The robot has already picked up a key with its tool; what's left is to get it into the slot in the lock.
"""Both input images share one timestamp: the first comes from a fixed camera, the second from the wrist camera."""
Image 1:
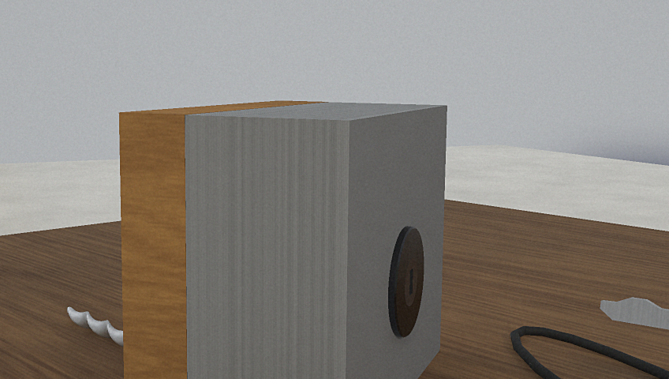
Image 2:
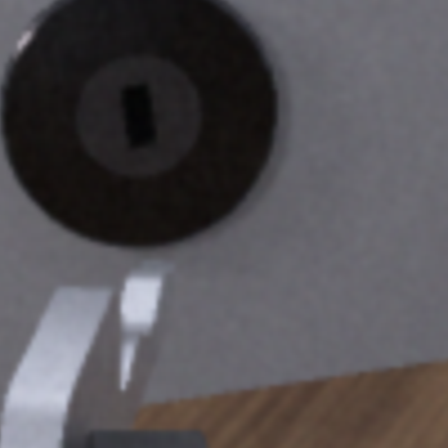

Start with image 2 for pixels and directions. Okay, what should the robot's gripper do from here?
Tilt the key's rear end 10° right and 3° up in the image, pivoting on its leading end. Roll it 9° counterclockwise, as seen from its rear end. Move the key 1 mm up in the image. Then slide it straight in.
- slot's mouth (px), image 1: x=411, y=281
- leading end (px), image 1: x=601, y=304
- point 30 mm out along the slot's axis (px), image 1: x=535, y=293
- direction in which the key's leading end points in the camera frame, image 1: [-0.86, -0.10, 0.49]
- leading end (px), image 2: x=159, y=271
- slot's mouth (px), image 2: x=138, y=116
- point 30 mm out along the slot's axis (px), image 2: x=151, y=205
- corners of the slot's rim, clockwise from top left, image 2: x=119, y=87, x=149, y=82, x=158, y=145, x=128, y=150
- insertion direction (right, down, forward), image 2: [0.00, -0.40, 0.92]
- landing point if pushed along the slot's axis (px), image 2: x=139, y=126
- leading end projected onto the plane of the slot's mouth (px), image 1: x=410, y=285

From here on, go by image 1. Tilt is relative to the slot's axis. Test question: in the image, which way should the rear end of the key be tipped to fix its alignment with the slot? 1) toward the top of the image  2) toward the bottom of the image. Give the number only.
1

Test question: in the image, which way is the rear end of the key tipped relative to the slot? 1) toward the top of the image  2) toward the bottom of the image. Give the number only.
2
